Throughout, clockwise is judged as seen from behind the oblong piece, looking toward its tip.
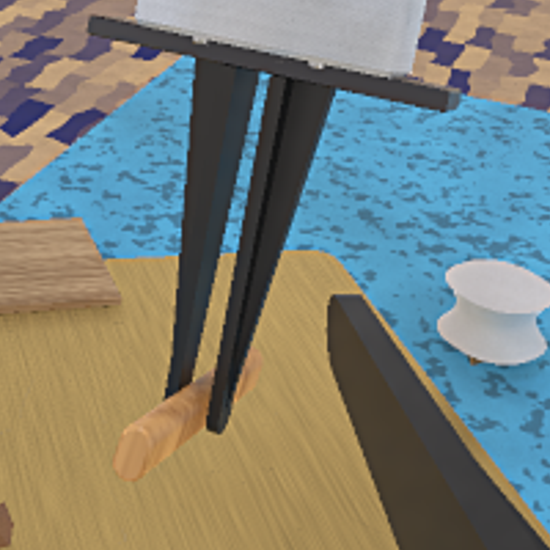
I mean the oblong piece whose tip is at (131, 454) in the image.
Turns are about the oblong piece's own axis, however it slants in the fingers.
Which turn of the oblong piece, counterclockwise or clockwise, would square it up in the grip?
clockwise
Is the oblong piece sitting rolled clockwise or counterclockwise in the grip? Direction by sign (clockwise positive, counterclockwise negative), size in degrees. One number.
-8
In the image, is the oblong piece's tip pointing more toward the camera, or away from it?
toward
